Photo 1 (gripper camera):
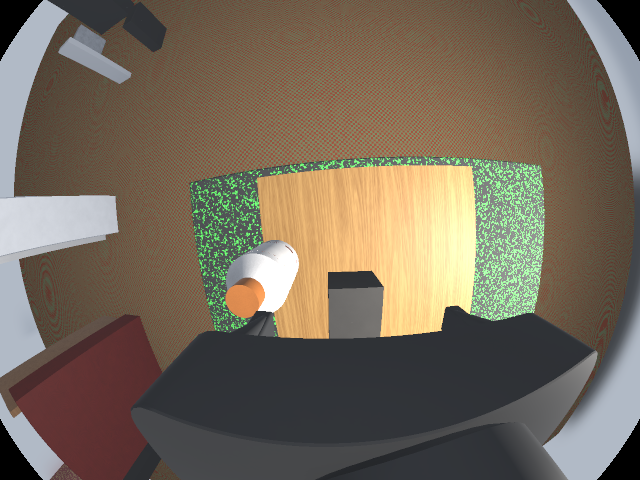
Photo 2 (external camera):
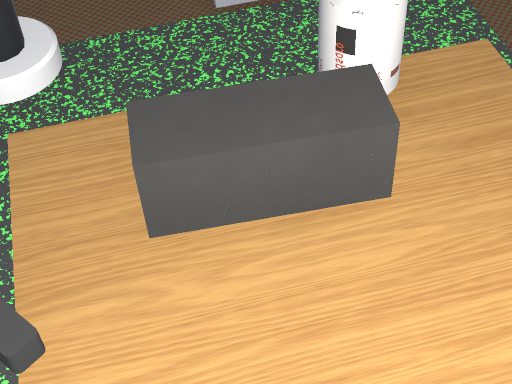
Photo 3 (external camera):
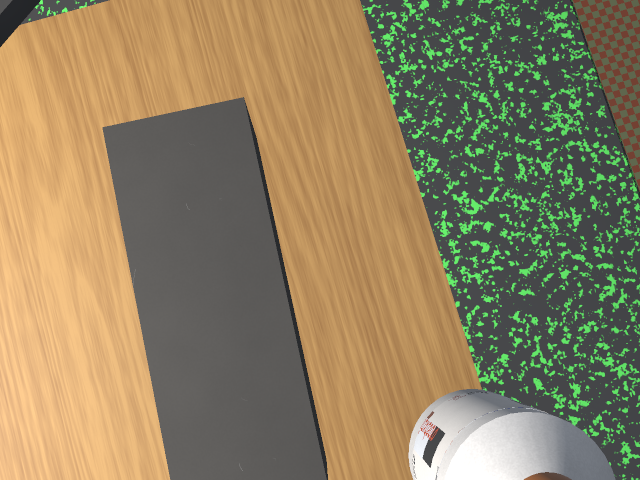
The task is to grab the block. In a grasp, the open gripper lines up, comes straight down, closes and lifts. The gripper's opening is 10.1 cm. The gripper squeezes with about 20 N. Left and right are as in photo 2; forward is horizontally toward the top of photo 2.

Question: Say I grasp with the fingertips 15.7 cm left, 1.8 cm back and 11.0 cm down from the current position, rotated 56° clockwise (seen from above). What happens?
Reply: It slips out as the fingers close.
